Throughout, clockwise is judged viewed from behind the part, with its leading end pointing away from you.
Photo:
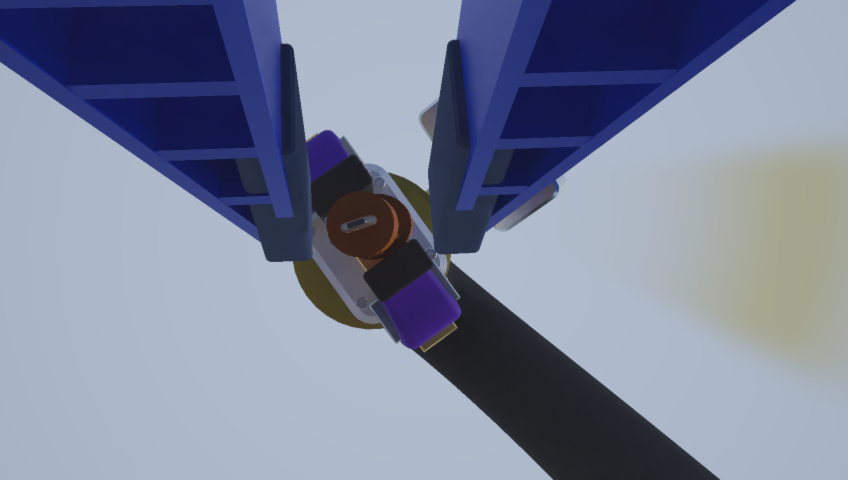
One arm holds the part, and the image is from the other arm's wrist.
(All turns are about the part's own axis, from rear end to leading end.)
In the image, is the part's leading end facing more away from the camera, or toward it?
Toward
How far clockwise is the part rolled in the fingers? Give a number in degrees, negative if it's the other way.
-18
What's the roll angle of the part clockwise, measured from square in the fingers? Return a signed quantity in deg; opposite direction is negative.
-18
